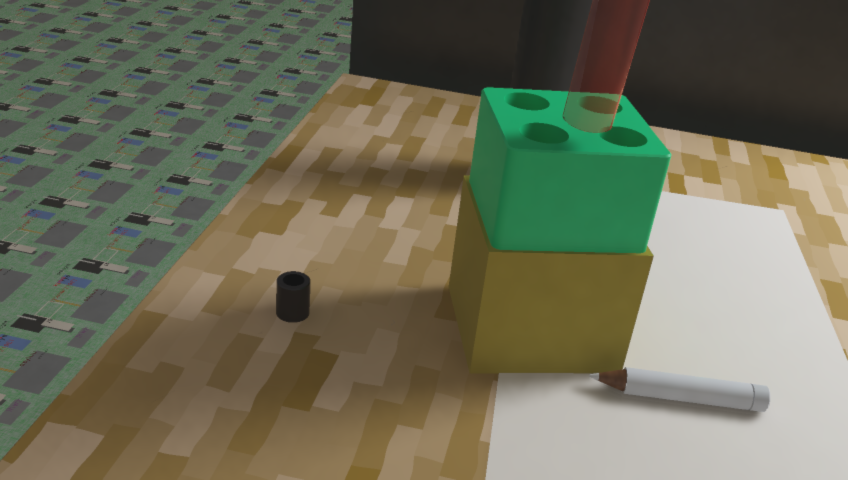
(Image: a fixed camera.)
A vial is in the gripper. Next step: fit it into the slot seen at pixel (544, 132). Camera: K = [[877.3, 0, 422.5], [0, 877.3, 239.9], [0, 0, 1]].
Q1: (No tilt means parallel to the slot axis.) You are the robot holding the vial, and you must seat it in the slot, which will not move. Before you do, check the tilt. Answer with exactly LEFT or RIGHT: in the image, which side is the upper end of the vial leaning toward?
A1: RIGHT

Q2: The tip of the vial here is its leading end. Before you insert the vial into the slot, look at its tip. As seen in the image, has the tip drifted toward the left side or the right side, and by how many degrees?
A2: The left side, 4 degrees

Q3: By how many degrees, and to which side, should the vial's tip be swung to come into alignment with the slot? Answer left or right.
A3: 4 degrees, right

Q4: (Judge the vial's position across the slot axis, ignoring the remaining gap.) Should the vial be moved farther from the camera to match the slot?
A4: Yes

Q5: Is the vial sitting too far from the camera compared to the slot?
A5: No

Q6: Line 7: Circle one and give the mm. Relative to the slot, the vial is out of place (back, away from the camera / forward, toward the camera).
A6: Forward, toward the camera, 3 mm

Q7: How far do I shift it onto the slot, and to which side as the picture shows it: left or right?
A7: 22 mm to the left

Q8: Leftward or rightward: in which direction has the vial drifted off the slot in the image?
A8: Rightward

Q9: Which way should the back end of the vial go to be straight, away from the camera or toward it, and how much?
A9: Away from the camera, 2 degrees.

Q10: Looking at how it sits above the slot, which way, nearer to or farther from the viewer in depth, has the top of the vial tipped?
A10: Toward the viewer

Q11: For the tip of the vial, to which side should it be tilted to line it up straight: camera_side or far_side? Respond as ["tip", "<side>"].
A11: ["tip", "camera_side"]
